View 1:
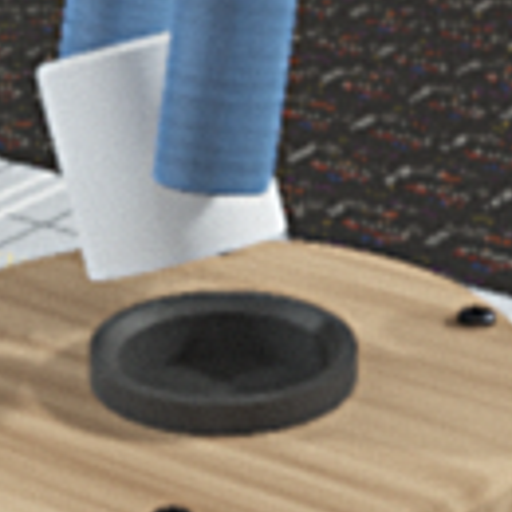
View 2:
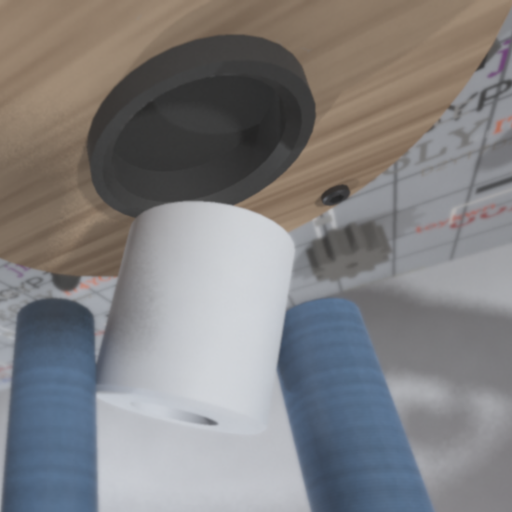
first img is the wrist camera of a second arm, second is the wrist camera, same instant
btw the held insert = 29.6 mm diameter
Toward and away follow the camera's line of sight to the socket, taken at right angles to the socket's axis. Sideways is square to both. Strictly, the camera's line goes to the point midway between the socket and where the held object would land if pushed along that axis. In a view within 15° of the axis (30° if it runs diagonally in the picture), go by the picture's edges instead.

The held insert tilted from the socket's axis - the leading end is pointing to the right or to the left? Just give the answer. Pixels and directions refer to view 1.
right
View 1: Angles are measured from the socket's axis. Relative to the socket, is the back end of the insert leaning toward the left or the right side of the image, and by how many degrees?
Toward the left side, 13 degrees
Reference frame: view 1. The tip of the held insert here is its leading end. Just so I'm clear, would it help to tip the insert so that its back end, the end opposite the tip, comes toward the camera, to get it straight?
Yes
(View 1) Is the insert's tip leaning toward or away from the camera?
It's leaning toward the camera.
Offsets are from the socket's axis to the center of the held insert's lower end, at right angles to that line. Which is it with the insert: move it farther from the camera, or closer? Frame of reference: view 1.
Move it farther from the camera, 2 mm.
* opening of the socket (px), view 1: (223, 343)
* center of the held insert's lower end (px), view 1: (187, 252)
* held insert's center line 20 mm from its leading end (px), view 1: (153, 120)
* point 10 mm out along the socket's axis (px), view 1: (222, 281)
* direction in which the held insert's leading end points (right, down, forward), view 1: [0.25, 0.97, 0.03]
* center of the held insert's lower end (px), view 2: (208, 246)
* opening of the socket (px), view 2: (198, 157)
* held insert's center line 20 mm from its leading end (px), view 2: (186, 348)
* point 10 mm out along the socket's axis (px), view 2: (209, 202)
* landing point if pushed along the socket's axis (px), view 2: (191, 177)
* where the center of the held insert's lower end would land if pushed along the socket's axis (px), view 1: (189, 349)
